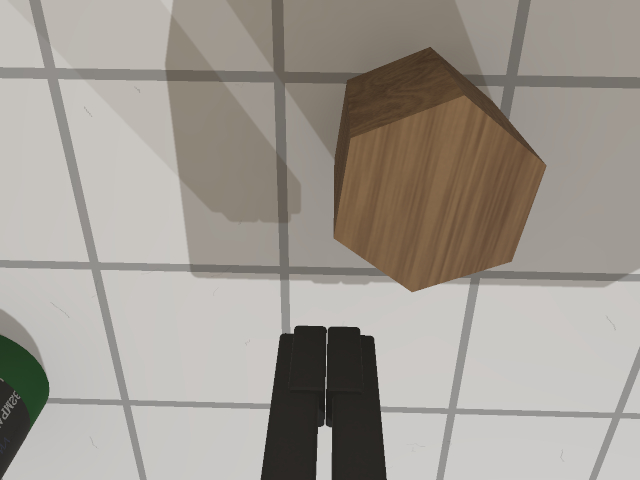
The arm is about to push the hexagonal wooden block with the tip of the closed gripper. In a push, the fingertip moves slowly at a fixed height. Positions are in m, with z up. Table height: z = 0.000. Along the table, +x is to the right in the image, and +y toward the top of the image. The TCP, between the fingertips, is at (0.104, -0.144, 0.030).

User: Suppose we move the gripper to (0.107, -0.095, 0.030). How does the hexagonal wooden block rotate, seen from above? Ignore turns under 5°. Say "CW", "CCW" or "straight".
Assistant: CW
